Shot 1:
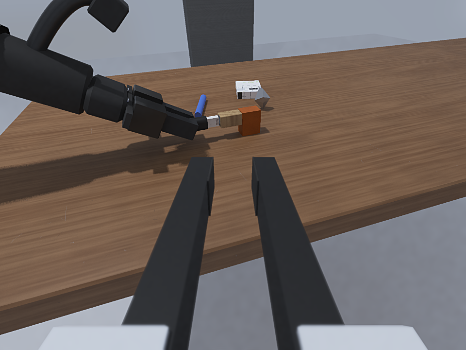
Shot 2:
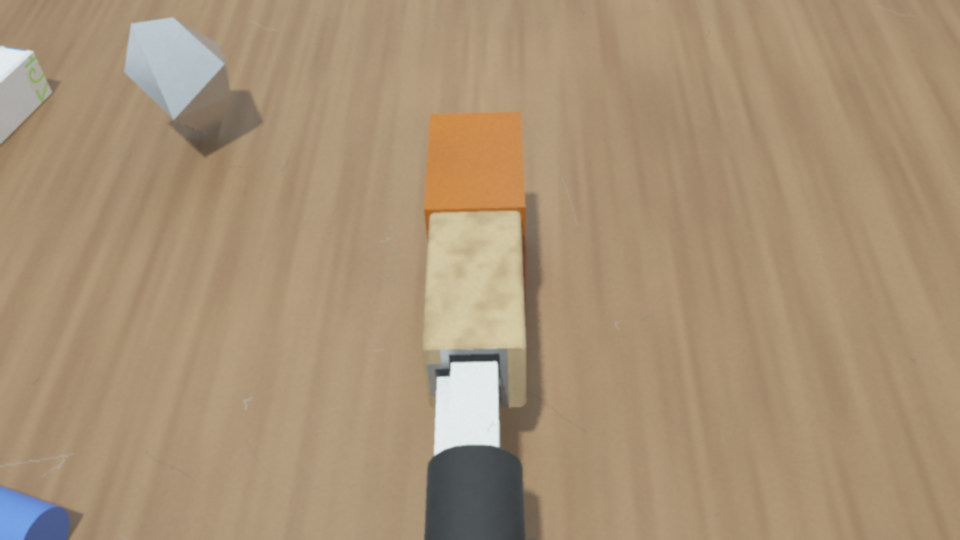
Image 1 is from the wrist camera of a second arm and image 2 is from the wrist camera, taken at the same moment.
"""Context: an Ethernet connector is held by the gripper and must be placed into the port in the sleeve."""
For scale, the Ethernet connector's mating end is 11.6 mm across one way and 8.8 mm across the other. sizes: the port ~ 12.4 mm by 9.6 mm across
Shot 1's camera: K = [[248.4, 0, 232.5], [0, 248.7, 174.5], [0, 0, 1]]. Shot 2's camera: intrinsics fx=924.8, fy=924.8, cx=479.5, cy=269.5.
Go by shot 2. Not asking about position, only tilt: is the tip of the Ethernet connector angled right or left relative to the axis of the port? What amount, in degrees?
0 deg
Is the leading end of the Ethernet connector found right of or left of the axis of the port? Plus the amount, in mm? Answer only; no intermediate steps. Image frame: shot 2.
0.0 mm
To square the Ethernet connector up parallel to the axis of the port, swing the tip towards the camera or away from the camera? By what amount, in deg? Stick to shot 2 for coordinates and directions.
0 deg
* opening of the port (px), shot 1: [219, 120]
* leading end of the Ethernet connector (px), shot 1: [218, 120]
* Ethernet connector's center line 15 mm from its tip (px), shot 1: [206, 122]
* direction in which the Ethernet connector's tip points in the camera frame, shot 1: [0.95, -0.21, 0.24]
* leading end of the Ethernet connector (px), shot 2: [475, 385]
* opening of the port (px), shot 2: [475, 379]
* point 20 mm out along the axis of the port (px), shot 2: [475, 501]
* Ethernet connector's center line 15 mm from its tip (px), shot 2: [475, 474]
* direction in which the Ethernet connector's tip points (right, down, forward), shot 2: [0.00, -0.73, 0.68]
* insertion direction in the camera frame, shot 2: [0.00, -0.73, 0.68]
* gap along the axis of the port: 1.2 mm
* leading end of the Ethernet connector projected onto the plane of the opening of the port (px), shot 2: [475, 378]
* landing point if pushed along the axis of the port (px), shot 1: [219, 120]
